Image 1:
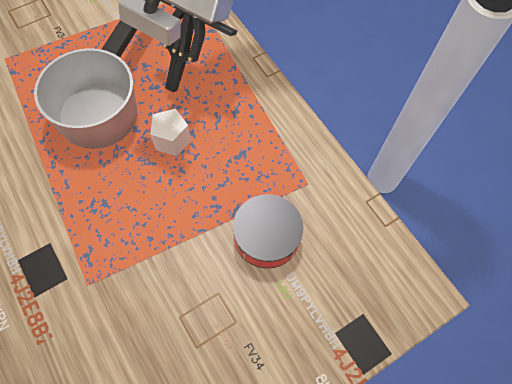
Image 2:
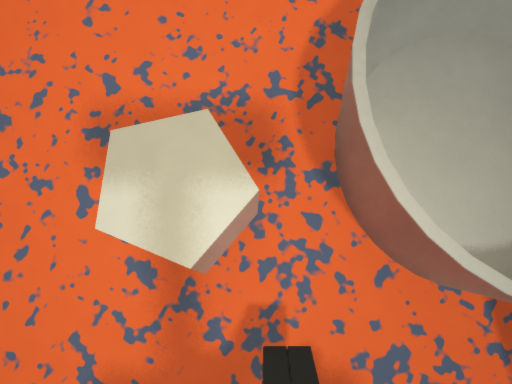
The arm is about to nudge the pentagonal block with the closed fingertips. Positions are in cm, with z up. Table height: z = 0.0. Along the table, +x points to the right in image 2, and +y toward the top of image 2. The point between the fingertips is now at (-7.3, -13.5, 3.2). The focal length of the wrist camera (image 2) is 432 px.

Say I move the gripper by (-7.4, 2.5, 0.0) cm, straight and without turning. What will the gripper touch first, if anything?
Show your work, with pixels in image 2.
Path of the gripper's tip: (286, 361) to (46, 273)
Height above the table: 3.2 cm to 3.2 cm
Nothing is in the way.
Answer: Nothing

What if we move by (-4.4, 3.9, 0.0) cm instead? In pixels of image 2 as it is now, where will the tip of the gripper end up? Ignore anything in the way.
(145, 230)

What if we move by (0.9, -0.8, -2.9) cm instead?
(306, 372)
